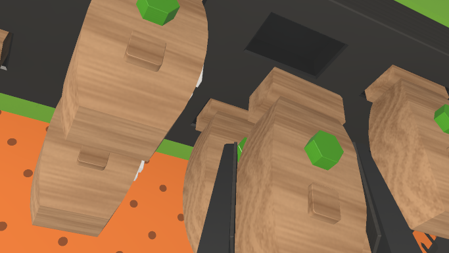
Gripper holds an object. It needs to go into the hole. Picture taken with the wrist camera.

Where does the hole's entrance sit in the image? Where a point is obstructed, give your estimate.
[295, 48]

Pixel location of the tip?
[295, 94]

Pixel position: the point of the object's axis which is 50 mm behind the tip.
[299, 235]

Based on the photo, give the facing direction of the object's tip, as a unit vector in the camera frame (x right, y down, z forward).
[0.04, -0.69, 0.72]

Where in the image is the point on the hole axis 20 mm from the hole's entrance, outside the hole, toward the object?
[300, 91]

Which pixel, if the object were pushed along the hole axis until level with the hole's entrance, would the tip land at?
[293, 67]

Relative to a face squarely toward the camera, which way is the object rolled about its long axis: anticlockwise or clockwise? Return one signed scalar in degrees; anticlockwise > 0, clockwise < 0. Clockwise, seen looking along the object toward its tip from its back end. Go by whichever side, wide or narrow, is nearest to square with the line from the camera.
-34

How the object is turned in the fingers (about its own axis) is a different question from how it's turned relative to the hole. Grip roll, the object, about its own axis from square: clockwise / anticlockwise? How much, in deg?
clockwise, 28°

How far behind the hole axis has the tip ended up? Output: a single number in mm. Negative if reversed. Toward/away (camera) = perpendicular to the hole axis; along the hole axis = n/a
+9

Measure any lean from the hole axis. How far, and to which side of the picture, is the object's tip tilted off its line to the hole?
3° to the right

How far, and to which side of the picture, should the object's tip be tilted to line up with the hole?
3° to the left

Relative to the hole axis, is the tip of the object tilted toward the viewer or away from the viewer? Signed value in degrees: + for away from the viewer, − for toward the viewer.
+2

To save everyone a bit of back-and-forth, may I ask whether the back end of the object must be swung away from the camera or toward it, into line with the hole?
Away
